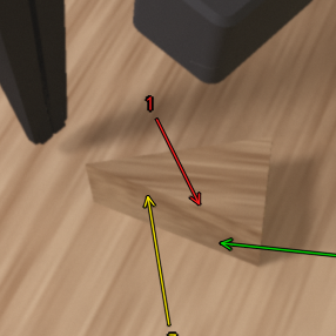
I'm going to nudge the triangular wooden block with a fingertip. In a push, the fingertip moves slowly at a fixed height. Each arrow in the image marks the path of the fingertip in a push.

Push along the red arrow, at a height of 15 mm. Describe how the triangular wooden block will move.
It slides, and turns counterclockwise by about 40° (seen from above).
